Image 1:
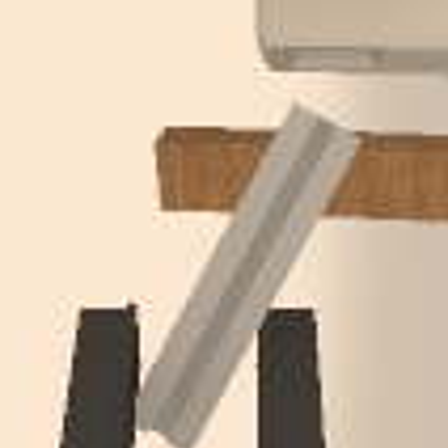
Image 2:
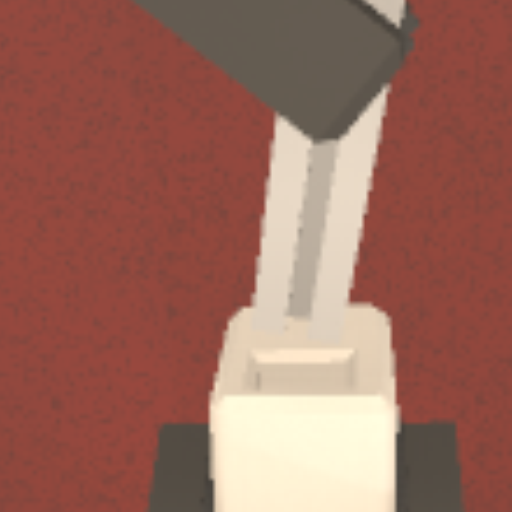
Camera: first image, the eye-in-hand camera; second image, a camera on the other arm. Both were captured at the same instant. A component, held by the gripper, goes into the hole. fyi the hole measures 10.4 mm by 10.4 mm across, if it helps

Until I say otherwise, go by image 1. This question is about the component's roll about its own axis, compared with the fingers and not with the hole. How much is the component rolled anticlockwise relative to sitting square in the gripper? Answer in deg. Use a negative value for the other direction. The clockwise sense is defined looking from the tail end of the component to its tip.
3
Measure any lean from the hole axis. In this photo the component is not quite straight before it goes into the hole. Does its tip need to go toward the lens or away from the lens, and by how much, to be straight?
Away from the lens, 9°
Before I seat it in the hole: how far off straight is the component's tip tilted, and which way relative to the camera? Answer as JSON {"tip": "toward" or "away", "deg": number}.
{"tip": "toward", "deg": 9}
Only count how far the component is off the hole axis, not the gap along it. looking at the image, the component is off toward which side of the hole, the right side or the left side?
the left side
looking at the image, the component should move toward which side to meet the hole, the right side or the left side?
the right side
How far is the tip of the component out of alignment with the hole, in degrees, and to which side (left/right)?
28 degrees, right
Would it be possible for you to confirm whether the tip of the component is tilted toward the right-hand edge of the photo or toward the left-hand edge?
It is tilted toward the right-hand edge.
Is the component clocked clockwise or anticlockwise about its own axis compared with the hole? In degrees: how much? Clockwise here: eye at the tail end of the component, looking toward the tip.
4° clockwise
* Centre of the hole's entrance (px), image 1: (334, 59)
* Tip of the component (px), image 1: (327, 119)
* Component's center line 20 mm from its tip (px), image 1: (255, 251)
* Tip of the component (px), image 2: (300, 304)
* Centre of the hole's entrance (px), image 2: (300, 368)
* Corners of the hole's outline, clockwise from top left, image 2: (258, 353), (345, 352), (345, 384), (253, 385)
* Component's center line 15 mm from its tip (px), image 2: (316, 207)
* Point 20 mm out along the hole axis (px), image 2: (297, 200)
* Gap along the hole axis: 8.1 mm
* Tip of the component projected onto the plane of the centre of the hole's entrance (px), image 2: (302, 371)
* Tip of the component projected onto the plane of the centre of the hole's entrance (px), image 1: (327, 60)
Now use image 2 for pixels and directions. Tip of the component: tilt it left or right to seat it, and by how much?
Right by 7°
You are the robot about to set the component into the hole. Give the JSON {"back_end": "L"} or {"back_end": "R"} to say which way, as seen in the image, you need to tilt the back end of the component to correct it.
{"back_end": "L"}
